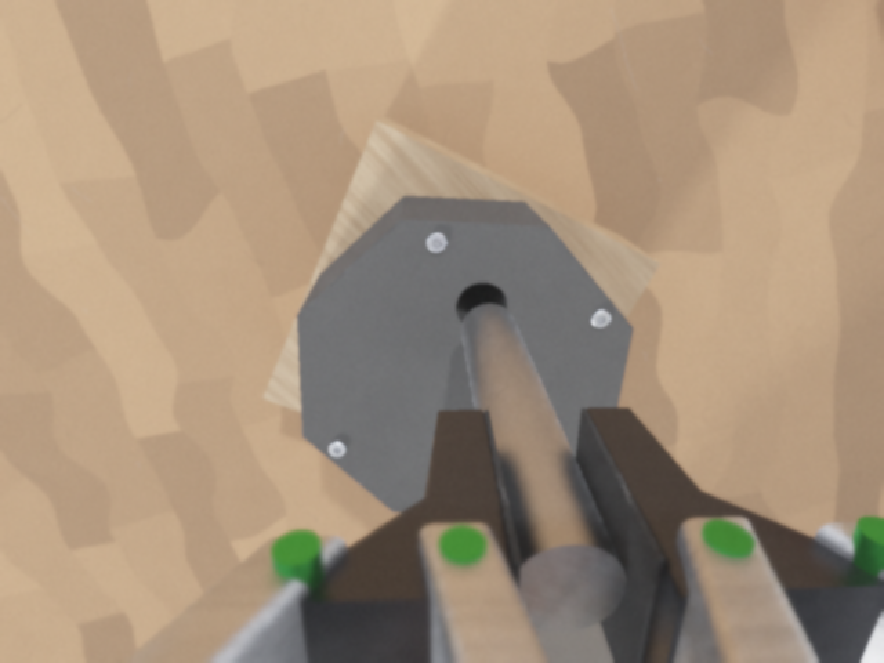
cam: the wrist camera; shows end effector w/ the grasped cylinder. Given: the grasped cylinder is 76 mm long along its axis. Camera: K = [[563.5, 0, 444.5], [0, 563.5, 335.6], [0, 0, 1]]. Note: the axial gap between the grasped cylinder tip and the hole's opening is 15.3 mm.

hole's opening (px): (481,307)
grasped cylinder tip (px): (488,330)
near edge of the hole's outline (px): (474,283)
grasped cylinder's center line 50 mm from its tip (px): (526,453)
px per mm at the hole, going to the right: 3.8
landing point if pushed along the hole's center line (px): (481,307)
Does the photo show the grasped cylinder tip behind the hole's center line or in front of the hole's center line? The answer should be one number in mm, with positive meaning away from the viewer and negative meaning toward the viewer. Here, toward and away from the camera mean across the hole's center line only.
0.2
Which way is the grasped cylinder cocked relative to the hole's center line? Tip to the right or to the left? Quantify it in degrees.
0°
